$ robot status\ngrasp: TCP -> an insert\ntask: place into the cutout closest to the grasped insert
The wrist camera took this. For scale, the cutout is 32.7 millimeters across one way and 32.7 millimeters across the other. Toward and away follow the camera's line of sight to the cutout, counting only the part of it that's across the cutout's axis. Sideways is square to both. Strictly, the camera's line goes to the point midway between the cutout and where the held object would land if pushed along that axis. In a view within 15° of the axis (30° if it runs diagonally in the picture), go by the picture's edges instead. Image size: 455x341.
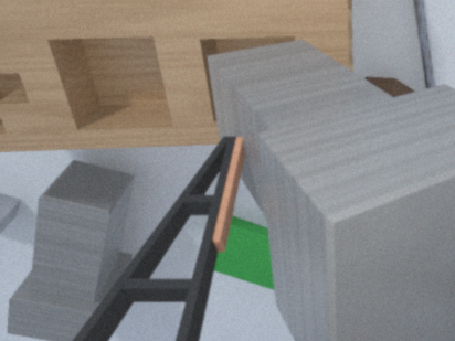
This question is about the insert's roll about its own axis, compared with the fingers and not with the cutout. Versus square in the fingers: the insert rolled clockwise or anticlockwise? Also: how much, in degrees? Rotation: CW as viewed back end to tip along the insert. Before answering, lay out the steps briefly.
Across its tip, its midline runs from (216, 100) to (300, 82)
Square in the fingers, that would run from (216, 100) to (300, 82)
So it's rolled about 0°
Answer: 0°
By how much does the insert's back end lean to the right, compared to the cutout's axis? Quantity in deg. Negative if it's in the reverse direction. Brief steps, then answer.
Tip at (260, 90)
50 mm back along its center line: (326, 159)
If it were straight, that would be at (232, 176)
The difference has a component of 84.0 px to the right
At about 3.94 px/mm, that's 84.0 / 3.94 = 21.3 mm
Its back end leans asin(21.3 / 50) = 25° that way, so its tip points to the left
Answer: 25
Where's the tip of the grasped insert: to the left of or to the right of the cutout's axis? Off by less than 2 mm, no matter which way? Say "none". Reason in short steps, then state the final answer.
Tip at (260, 90), cutout at (252, 80)
Gap along the axis ≈ 9.1 mm
Pushed straight in, it lands at (263, 80)
Its miss has a component of 10.2 px to the right
Scale that way ≈ 2.82 px/mm
Offset = 10.2 / 2.82 = 3.6 mm
Answer: Right
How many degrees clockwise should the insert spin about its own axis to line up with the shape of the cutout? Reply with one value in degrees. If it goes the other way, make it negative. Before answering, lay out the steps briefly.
Across its tip, its midline runs from (216, 100) to (300, 82)
Matched to the cutout, that would run from (216, 101) to (300, 81)
So it's rolled about 1° clockwise
Answer: -1
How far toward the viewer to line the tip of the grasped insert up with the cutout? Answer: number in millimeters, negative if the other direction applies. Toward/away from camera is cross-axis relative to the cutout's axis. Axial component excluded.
-1.7
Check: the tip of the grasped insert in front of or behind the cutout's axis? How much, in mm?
In front, 1.7 mm
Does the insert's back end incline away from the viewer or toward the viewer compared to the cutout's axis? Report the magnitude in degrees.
Toward, 12°
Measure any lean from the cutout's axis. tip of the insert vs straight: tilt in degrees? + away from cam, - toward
+12°
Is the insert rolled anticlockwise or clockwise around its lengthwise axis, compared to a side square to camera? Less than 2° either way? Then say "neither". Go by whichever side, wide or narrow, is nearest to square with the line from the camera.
Clockwise
